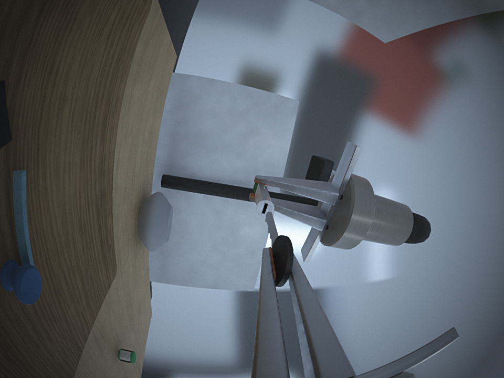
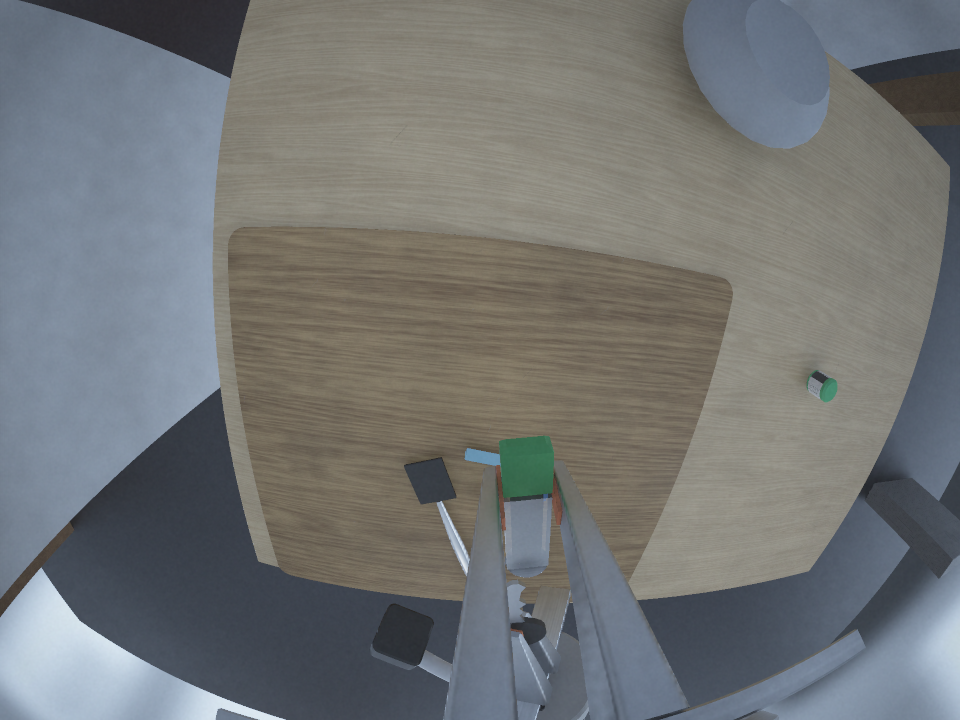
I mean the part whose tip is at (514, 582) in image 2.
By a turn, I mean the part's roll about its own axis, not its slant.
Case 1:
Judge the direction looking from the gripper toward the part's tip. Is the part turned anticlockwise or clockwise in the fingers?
clockwise

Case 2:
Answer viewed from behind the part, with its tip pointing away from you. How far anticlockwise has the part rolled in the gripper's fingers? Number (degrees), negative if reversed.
-21.3

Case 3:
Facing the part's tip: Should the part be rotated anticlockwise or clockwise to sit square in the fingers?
clockwise
